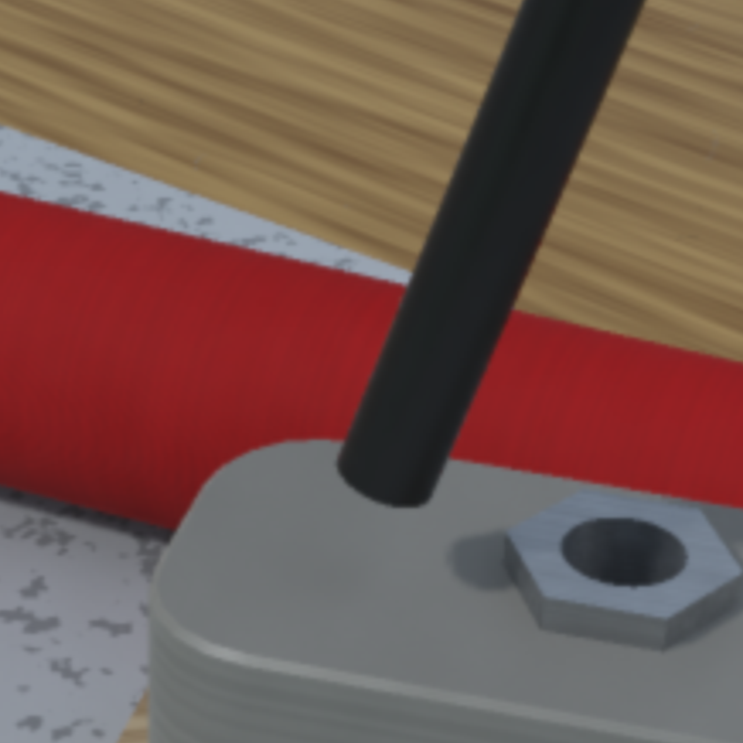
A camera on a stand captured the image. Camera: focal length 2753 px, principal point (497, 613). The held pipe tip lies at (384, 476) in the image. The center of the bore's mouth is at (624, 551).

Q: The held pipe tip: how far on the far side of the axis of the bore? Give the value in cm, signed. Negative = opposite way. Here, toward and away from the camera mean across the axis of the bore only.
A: -0.44
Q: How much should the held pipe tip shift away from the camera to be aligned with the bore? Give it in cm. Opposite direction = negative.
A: +0.44
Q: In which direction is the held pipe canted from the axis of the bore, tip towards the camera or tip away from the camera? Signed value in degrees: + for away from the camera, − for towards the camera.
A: 0.0
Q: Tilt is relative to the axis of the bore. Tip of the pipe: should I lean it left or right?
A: Right.
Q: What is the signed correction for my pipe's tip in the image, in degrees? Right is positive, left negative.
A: 16.6°
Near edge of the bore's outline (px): (623, 586)
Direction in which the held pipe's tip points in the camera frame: [-0.35, 0.77, 0.54]
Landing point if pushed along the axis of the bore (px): (380, 560)
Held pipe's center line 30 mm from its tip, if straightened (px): (405, 119)
